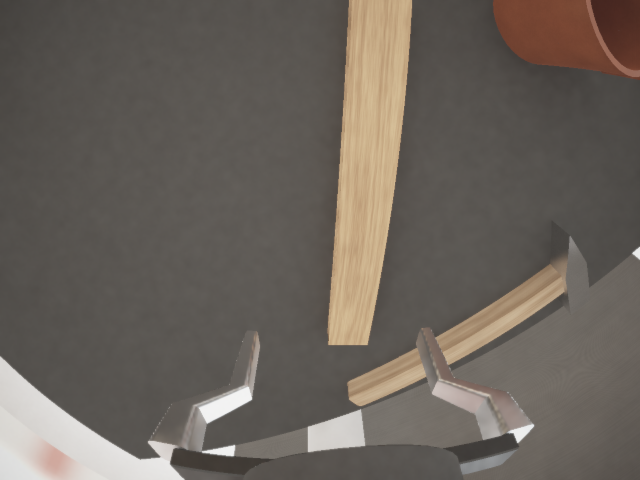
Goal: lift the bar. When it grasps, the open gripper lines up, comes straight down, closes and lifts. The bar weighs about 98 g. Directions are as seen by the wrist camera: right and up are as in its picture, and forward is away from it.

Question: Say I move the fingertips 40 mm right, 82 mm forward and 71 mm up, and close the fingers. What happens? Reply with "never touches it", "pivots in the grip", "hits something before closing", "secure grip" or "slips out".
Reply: hits something before closing

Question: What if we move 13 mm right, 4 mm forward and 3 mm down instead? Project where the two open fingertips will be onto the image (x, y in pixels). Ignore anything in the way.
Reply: (295, 345) and (445, 339)

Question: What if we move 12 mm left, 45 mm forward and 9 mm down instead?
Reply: (252, 329) and (369, 329)

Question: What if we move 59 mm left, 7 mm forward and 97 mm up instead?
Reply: (141, 110) and (270, 98)

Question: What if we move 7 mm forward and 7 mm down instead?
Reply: (263, 350) and (411, 347)
